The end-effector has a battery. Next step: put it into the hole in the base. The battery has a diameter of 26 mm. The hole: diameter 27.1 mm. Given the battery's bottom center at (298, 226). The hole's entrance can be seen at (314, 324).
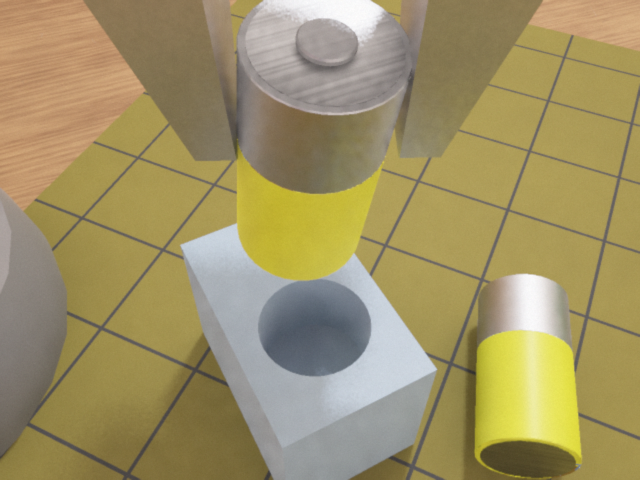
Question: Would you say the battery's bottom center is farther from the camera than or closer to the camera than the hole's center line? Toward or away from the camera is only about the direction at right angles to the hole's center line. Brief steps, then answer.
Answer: Bottom at (298, 226), hole at (314, 324)
Gap along the axis ≈ 27.6 mm
Pushed straight in, it lands at (301, 299)
Its miss has a component of 25.5 px farther from the camera
Scale that way ≈ 3.5 px/mm
Offset = 25.5 / 3.5 = 7.3 mm
Final answer: Farther

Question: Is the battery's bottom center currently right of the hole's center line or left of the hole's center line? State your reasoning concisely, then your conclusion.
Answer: Bottom at (298, 226), hole at (314, 324)
Gap along the axis ≈ 27.6 mm
Pushed straight in, it lands at (301, 299)
Its miss has a component of 13.2 px left
Scale that way ≈ 4.14 px/mm
Offset = 13.2 / 4.14 = 3.2 mm
Final answer: Left

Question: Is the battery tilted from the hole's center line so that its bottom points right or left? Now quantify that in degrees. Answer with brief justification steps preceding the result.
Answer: Bottom at (298, 226)
50 mm back along its center line: (326, 45)
If it were straight, that would be at (292, 12)
The difference has a component of 33.2 px right
At about 6.76 px/mm, that's 33.2 / 6.76 = 4.9 mm
Its upper end leans asin(4.9 / 50) = 6° that way, so its bottom points left
Final answer: Left, 6°

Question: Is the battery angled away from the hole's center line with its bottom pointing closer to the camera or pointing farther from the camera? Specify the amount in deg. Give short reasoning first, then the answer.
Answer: Bottom at (298, 226)
50 mm back along its center line: (326, 45)
If it were straight, that would be at (292, 12)
The difference has a component of 27.8 px closer to the camera
At about 3.83 px/mm, that's 27.8 / 3.83 = 7.3 mm
Its upper end leans asin(7.3 / 50) = 8° that way, so its bottom points farther from the camera
Final answer: Farther, 8°

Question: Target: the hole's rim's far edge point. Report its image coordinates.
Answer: (313, 278)

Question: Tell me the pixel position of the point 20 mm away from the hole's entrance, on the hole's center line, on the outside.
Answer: (314, 275)

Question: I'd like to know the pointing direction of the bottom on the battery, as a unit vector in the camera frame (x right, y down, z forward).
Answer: [-0.11, 0.51, 0.85]
